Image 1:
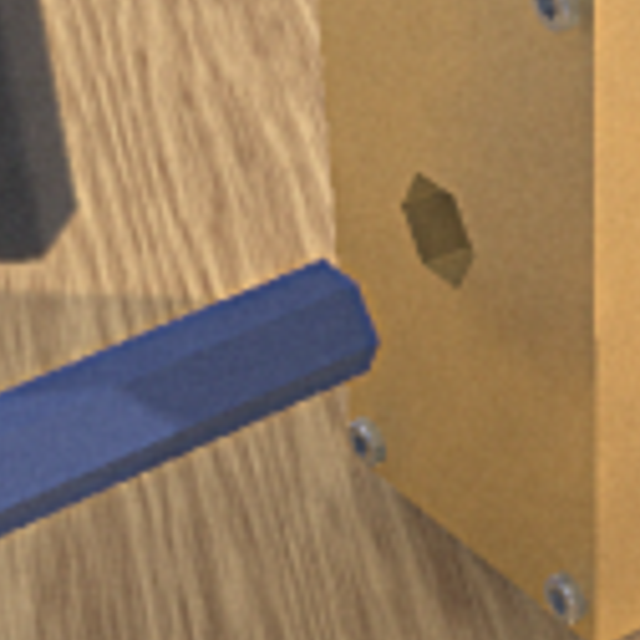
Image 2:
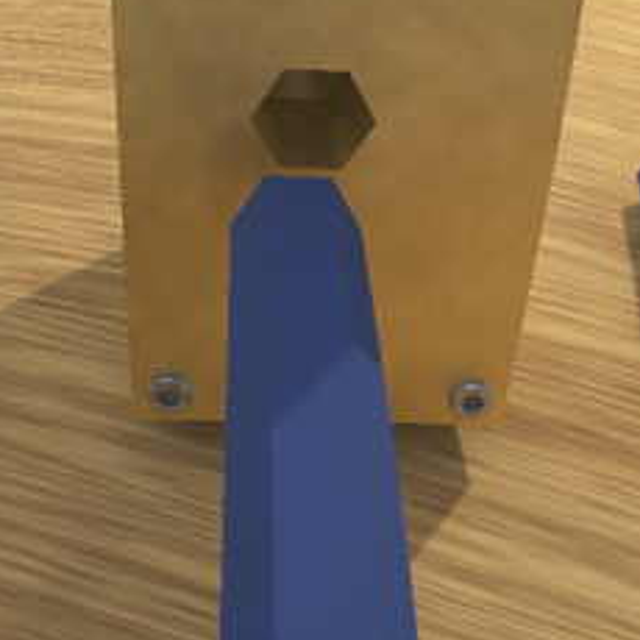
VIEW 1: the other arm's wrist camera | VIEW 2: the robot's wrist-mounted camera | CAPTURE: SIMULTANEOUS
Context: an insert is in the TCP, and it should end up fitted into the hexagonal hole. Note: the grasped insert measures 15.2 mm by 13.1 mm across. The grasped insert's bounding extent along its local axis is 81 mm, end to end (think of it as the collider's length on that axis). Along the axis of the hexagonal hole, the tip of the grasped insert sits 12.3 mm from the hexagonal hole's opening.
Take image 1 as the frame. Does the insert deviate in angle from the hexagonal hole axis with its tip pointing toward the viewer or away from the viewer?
Toward

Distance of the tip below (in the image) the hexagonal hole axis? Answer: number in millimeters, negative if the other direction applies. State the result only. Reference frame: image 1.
5.4

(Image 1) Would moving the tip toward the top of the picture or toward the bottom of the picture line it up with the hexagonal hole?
Up

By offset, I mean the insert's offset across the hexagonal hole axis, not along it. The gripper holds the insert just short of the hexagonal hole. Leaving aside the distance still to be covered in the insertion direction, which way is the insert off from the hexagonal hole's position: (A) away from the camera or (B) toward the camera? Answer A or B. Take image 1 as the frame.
A

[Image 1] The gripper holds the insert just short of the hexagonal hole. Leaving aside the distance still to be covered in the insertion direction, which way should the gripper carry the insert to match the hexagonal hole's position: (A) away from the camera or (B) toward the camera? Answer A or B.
B

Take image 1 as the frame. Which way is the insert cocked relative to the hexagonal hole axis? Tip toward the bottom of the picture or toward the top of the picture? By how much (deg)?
Up, 1°
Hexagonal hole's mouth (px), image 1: [437, 230]
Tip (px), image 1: [346, 315]
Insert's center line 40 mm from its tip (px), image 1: [47, 444]
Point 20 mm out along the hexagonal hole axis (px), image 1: [298, 284]
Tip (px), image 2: [295, 225]
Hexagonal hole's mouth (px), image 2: [313, 120]
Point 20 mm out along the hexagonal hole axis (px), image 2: [328, 188]
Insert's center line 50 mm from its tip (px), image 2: [315, 537]
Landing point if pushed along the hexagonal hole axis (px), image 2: [289, 181]
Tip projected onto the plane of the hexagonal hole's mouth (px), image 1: [428, 281]
